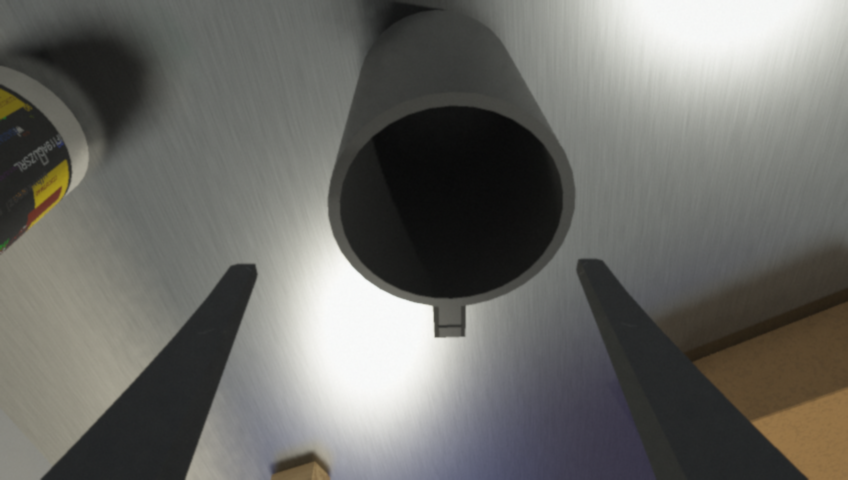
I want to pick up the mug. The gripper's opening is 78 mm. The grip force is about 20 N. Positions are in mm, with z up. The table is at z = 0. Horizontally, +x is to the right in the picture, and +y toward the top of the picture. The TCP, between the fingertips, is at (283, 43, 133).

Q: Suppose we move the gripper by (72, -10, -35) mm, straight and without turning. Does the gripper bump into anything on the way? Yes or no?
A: No

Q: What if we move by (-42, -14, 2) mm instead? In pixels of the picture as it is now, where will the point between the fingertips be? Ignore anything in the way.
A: (251, 319)

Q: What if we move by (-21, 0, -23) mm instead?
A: (341, 218)

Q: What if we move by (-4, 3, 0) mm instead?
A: (401, 255)

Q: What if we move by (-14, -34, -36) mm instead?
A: (374, 284)

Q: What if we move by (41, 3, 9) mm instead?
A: (598, 275)

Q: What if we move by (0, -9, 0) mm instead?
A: (417, 294)

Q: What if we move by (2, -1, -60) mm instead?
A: (422, 162)
